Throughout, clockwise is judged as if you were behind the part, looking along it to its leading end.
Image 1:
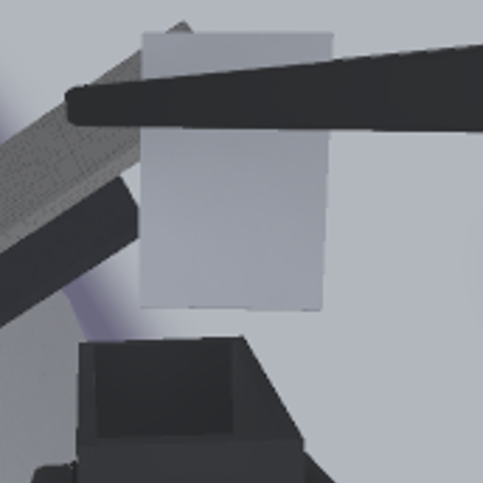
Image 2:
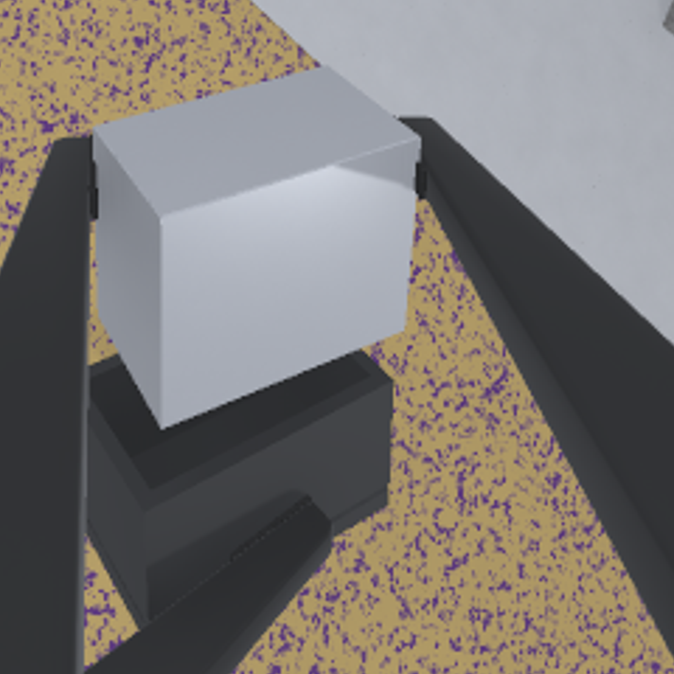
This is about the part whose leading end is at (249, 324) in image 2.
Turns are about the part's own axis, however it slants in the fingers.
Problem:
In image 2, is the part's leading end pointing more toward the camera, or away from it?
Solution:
Away
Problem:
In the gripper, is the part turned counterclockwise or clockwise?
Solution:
Counterclockwise
